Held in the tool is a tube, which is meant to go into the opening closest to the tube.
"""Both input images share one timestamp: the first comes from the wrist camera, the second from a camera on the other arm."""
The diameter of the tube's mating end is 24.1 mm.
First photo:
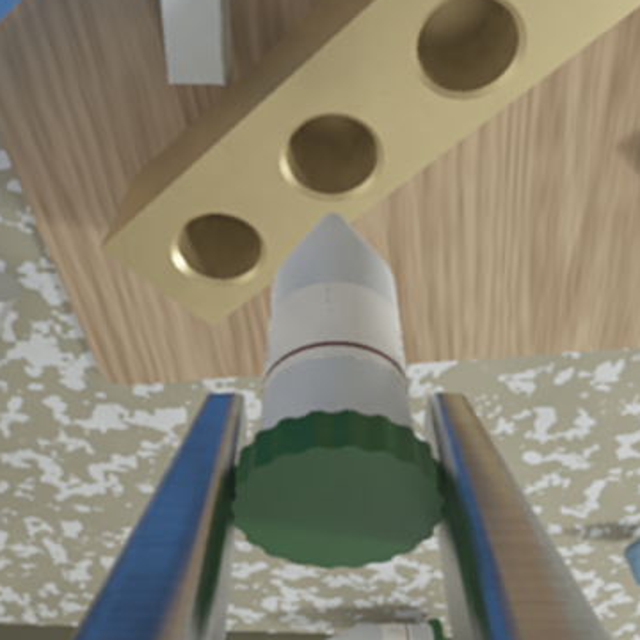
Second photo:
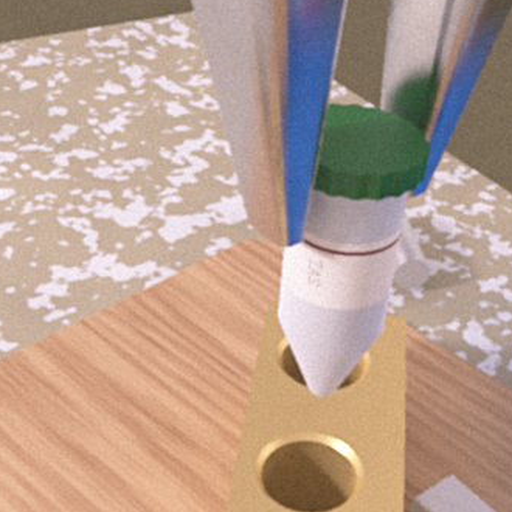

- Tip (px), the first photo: x=332, y=223
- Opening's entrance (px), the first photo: x=331, y=159
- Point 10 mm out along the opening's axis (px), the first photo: x=332, y=179
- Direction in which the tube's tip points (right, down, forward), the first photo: [0.00, -0.53, 0.85]
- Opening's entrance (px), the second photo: x=309, y=471
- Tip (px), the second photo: x=322, y=388
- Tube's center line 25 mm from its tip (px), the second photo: x=333, y=305
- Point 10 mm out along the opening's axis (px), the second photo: x=313, y=443
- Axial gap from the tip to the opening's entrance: 29 mm
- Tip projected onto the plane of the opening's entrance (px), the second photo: x=310, y=471
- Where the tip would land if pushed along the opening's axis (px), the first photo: x=331, y=158
